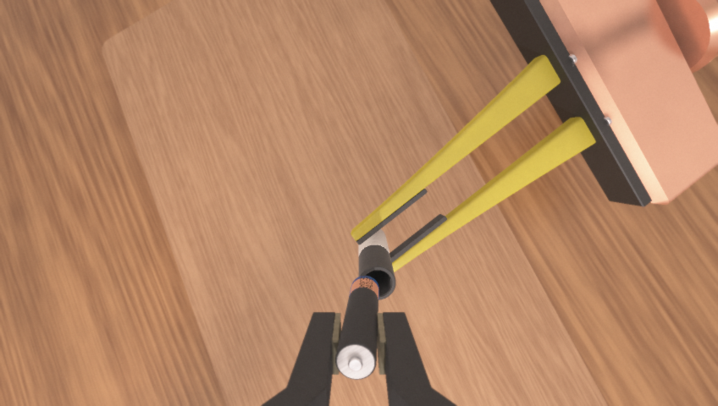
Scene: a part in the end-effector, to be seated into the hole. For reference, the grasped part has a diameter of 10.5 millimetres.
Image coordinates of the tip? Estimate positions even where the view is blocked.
(365, 288)
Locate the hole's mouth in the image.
(377, 283)
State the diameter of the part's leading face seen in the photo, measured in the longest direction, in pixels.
27
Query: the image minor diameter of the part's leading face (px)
25
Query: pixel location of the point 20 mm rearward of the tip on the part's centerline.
(361, 314)
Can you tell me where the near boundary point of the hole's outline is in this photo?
(376, 270)
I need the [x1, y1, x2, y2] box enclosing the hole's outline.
[363, 270, 391, 296]
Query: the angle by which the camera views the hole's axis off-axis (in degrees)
27.0
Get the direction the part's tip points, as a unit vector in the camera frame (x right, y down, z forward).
[0.07, -0.18, 0.98]
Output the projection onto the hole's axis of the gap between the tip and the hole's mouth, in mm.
4
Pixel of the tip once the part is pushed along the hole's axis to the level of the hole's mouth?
(364, 283)
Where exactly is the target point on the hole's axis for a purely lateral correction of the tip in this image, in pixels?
(377, 288)
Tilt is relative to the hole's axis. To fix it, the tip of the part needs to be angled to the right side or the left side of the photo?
It needs to be angled to the left side.
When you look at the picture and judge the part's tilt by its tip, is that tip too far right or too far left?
The tip is too far right.
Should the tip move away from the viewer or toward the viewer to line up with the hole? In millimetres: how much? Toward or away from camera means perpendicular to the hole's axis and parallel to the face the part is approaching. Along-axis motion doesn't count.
0 mm
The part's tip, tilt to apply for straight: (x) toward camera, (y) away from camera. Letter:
x
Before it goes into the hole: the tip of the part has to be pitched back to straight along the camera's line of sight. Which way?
Toward the lens
